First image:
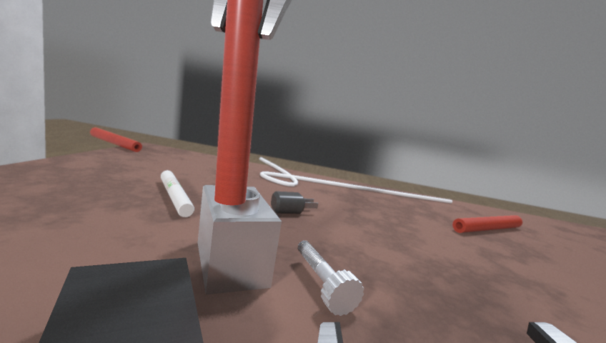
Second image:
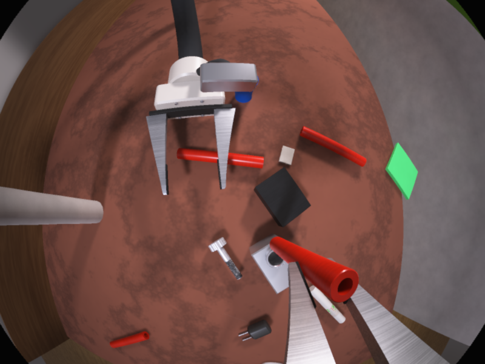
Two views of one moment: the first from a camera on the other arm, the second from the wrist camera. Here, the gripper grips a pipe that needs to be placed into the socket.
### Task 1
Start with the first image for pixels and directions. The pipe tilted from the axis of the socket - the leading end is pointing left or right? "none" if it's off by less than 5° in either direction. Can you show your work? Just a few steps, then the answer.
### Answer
Leading end at (230, 200)
50 mm back along its center line: (237, 108)
If it were straight, that would be at (241, 108)
The difference has a component of 3.8 px left
At about 1.99 px/mm, that's 3.8 / 1.99 = 1.9 mm
Its back end leans asin(1.9 / 50) = 2° that way, so its leading end points right
Final answer: none
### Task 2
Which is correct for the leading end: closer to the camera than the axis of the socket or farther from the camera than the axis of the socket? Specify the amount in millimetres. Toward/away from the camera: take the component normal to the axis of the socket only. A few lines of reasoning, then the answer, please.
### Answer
The first image: leading end at (230, 200), socket at (241, 192)
The second image: leading end at (276, 244), socket at (276, 258)
Let g be the gap along the axis, d the offset away from the first image's camera, and s the offset to the right in the first image
s ≈ -5.8 mm
In the first image it looks -4.6 mm out along the axis: 0.95 g + 0.31 d + 0.01 s = -4.6
In the second image it looks -12.4 mm out along the axis: 0.33 g + 0.89 d - 0.32 s = -12.4
Solving: g = 0.5 mm, d = -16.2 mm
Final answer: closer, 16.2 mm
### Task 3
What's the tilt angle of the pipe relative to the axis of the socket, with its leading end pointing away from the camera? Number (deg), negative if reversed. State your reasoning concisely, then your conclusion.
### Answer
If it were straight, the pipe would be seen about 70° from end-on
It's seen about 71° from end-on
Its back end leans 71 - 70 = 1° farther from the camera, so its leading end points closer to the camera
Final answer: -1
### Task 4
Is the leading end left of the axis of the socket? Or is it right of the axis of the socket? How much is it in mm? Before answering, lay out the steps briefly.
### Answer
Leading end at (230, 200), socket at (241, 192)
Gap along the axis ≈ 0.5 mm
Pushed straight in, it lands at (230, 200)
Its miss has a component of 10.3 px left
Scale that way ≈ 1.76 px/mm
Offset = 10.3 / 1.76 = 5.9 mm
Final answer: left, 5.9 mm
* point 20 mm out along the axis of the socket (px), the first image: (245, 161)
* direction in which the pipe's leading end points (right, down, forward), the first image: [-0.12, 0.97, 0.21]
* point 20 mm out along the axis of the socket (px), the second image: (280, 263)
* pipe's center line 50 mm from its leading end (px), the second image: (291, 253)
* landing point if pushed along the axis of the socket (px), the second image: (276, 243)
